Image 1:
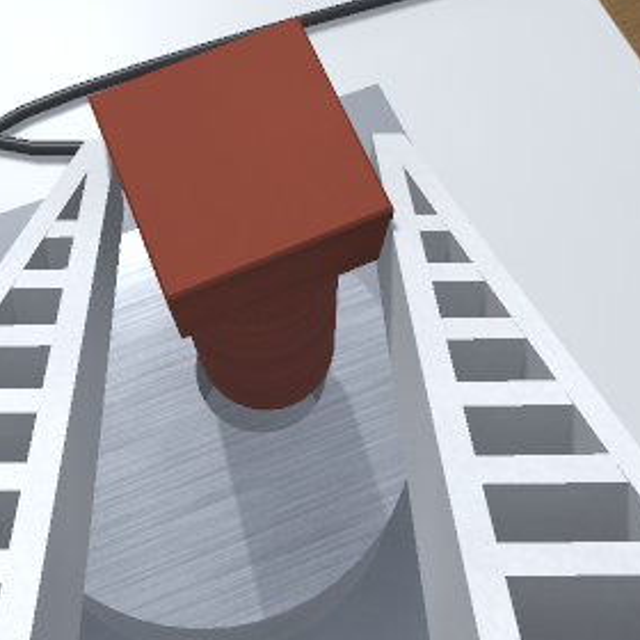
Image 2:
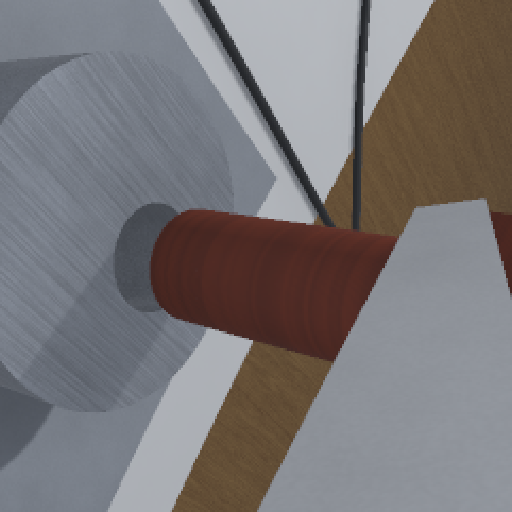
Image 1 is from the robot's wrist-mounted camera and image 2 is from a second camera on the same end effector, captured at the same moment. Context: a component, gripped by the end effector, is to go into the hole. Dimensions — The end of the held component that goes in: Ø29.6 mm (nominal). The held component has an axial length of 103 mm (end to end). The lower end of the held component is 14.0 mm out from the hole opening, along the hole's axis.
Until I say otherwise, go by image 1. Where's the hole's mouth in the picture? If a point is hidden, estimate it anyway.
[261, 367]

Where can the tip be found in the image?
[266, 341]

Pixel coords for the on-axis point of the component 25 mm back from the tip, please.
[261, 309]

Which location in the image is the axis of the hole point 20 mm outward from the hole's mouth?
[261, 335]

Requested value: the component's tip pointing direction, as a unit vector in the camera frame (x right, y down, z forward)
[0.07, 0.42, 0.91]

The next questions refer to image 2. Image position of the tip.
[194, 265]

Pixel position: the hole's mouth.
[154, 257]

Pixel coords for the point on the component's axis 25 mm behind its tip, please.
[259, 278]

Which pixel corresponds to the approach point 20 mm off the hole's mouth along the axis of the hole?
[207, 266]

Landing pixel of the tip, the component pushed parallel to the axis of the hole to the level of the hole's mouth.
[157, 259]

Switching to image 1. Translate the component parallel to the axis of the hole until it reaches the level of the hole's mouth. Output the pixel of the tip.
[265, 363]

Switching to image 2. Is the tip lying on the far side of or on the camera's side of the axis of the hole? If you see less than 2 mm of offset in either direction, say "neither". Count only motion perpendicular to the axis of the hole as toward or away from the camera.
neither

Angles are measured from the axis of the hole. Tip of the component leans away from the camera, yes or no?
Yes

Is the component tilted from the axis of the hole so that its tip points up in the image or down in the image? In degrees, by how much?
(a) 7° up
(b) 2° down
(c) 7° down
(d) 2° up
d

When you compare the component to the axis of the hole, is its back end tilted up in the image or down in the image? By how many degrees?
2° down

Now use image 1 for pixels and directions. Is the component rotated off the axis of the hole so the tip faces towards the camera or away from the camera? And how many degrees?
7° away

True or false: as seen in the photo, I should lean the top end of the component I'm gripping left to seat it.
False

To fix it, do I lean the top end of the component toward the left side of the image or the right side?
Right side
